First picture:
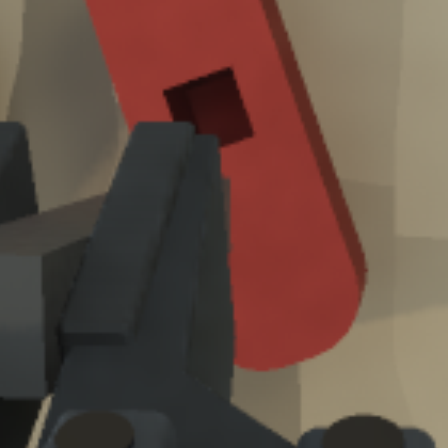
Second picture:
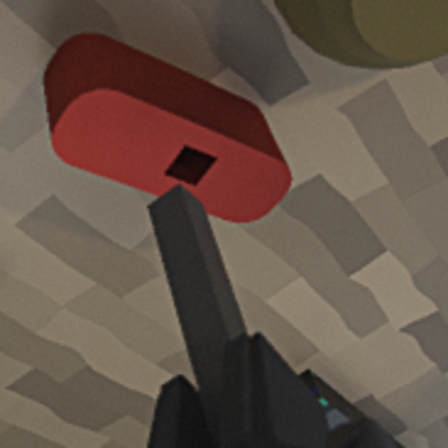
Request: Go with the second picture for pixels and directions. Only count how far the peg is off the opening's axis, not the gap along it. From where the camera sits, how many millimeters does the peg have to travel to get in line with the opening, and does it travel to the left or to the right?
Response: 6.4 mm, to the right
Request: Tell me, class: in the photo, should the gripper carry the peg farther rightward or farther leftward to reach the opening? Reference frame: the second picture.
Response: It should carry it farther rightward.
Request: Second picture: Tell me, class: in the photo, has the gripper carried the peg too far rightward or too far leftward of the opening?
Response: It has carried it too far leftward.
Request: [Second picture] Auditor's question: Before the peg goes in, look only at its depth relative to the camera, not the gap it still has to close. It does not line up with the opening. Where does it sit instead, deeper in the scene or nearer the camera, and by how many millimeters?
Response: Nearer the camera, 10.6 mm
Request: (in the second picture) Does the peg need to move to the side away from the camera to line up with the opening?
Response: Yes
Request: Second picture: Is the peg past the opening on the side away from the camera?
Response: No
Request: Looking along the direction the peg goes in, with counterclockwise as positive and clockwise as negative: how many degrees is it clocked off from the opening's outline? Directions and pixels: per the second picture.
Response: -19°
